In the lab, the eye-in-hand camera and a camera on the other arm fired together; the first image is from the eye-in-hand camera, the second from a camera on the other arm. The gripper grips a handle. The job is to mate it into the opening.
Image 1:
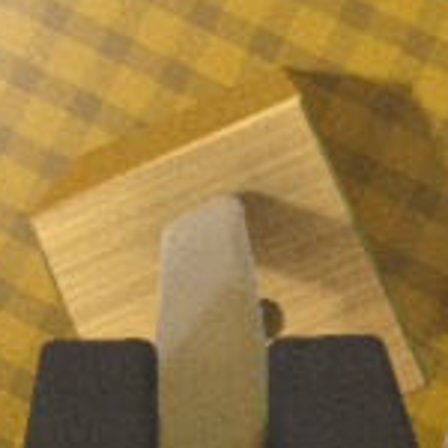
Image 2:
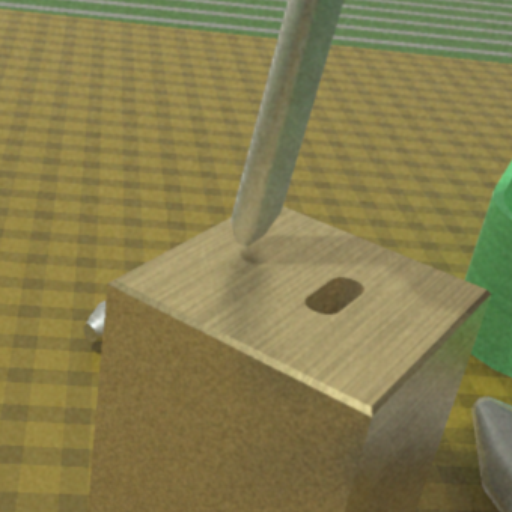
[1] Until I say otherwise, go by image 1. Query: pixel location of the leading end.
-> (202, 214)
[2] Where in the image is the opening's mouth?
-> (240, 330)
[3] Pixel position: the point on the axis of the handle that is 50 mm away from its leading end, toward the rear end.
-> (210, 375)
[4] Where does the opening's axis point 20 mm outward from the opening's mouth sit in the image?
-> (243, 381)
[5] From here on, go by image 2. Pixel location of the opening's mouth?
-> (335, 295)
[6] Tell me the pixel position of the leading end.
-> (250, 236)
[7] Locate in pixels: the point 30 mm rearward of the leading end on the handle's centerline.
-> (300, 59)
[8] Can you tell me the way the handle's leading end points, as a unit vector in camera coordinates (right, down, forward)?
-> [-0.20, 0.79, 0.58]
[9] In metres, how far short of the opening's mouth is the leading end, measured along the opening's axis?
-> 0.002 m
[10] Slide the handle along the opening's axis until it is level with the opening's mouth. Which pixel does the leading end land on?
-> (248, 249)
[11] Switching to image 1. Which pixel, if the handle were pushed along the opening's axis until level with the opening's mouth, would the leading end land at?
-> (202, 211)
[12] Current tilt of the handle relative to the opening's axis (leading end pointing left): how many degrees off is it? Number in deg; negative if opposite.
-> 2
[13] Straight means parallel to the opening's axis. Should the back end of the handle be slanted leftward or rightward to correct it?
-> It should be slanted leftward.
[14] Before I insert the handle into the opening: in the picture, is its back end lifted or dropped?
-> Dropped
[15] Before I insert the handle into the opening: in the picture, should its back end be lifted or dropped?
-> Lifted
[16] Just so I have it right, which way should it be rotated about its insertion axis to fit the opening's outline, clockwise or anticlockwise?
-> Clockwise
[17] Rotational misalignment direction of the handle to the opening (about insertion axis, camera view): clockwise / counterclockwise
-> counterclockwise
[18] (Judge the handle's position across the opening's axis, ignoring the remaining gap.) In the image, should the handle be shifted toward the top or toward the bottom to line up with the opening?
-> Toward the bottom
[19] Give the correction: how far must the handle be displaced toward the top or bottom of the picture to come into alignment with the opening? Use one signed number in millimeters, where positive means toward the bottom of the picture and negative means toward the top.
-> +17 mm
